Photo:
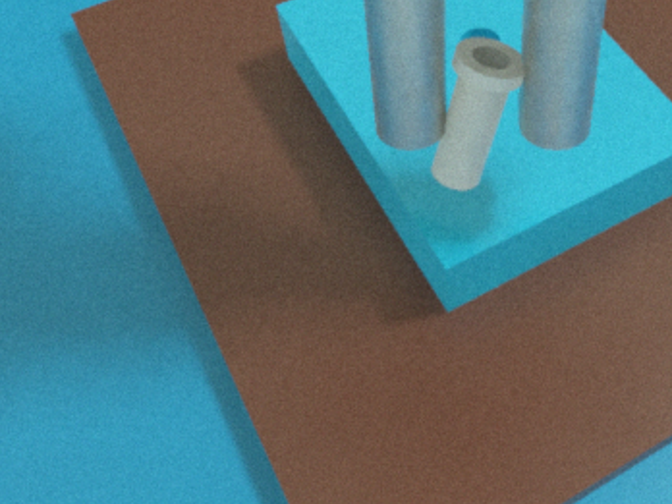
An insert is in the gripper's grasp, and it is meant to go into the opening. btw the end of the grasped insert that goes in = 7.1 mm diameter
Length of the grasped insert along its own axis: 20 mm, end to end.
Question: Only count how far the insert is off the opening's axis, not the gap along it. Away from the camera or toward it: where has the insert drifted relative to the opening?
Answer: Toward it
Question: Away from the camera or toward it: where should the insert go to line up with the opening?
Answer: Away from it
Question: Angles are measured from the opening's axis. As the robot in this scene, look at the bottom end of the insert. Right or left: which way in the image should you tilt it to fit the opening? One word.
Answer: right
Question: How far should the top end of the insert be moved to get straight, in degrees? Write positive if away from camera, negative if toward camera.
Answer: -16°
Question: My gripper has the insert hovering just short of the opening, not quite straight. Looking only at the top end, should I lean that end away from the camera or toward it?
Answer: Toward the camera.
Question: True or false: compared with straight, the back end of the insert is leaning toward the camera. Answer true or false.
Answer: false
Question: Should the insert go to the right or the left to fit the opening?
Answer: It should go to the right.
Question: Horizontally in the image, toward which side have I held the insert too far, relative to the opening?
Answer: The left.
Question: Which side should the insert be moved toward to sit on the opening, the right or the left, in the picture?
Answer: right
